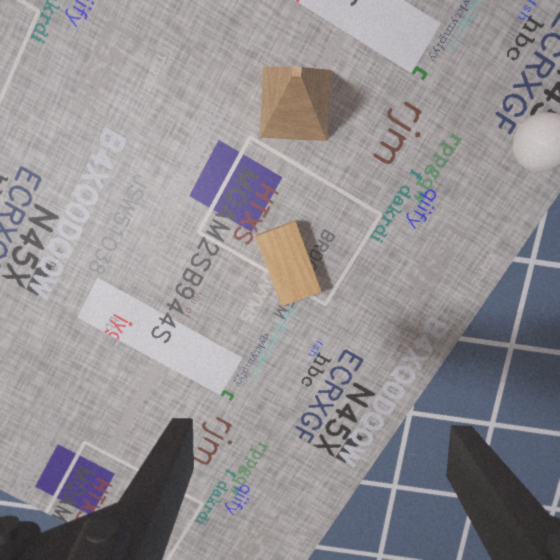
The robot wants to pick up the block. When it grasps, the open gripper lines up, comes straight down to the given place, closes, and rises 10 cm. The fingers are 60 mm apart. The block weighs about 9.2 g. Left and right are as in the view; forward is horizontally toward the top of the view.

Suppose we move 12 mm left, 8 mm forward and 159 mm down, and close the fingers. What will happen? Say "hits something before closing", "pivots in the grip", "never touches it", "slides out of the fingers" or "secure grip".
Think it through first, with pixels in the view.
Open fingertips: (228, 280) and (335, 282)
Their height above the table: 4 mm
Way in: clear.
The fingers overlap it by 13 mm from their tips.
Width at the pads: 25 mm
Once gripped, the pads press on it about 5° from head-on.
Weight: about 9.2 g
Center of mass: (288, 262), 13 mm horizontally from the middle of where it's gripped
The pads can hold that.
Answer: secure grip

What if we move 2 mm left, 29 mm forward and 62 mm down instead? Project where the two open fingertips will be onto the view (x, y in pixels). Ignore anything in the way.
(219, 274) and (390, 278)

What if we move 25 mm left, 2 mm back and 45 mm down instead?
(147, 376) and (328, 381)

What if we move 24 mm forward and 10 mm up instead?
(179, 362) and (472, 369)
